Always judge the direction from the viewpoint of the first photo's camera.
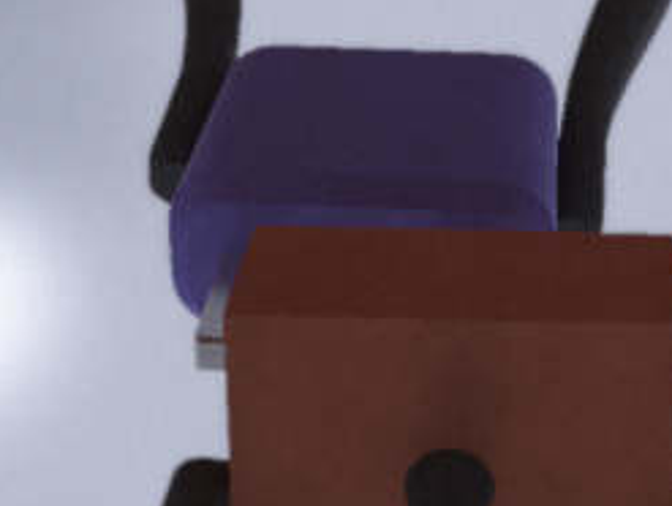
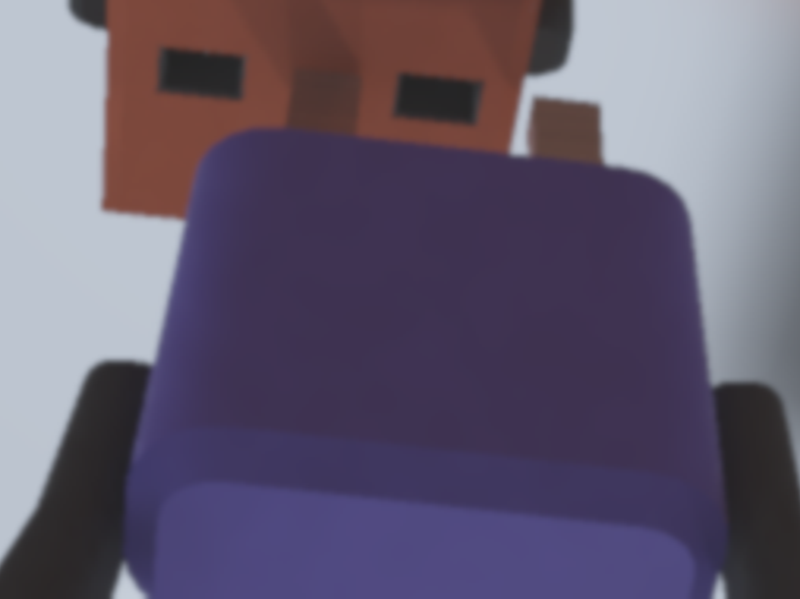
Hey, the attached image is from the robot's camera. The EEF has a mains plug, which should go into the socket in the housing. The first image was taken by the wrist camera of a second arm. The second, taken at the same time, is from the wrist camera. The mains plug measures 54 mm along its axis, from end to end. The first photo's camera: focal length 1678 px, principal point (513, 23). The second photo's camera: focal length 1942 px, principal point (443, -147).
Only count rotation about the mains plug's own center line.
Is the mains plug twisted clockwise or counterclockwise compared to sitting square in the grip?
Counterclockwise

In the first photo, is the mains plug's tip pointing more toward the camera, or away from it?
Toward
